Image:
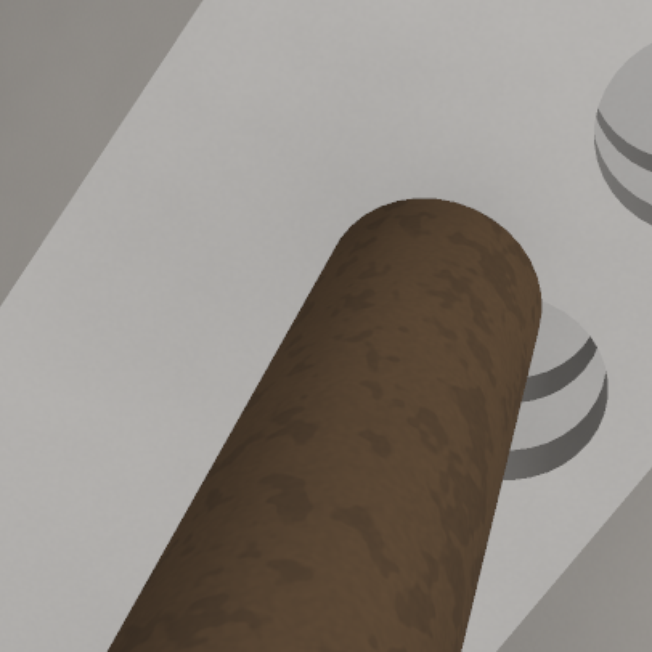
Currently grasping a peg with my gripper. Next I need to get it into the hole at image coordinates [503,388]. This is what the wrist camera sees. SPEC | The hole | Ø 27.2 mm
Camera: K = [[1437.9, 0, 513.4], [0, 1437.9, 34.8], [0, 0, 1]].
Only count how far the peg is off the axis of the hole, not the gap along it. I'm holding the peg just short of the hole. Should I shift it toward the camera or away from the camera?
I should shift it away from the camera.
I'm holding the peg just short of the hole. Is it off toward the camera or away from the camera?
It's off toward the camera.
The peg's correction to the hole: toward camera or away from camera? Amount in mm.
Away from camera, 15.6 mm.
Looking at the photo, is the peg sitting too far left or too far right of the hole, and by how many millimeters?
Too far left, 10.2 mm
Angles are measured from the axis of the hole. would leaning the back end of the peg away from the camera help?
no
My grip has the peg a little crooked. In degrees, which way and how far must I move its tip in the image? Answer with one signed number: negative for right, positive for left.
6°
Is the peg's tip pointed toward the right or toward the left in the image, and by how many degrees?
Toward the right, 6°
